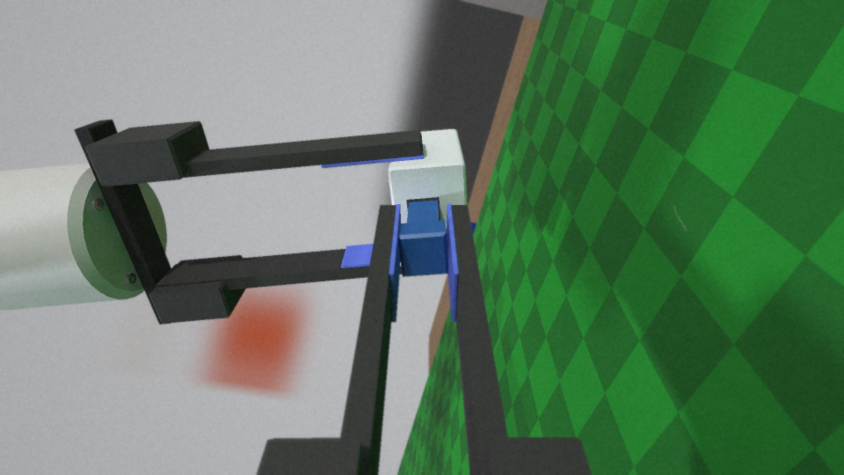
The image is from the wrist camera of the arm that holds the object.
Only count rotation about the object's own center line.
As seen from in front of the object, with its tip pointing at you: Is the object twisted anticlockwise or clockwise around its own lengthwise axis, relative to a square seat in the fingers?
clockwise
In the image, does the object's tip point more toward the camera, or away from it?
away
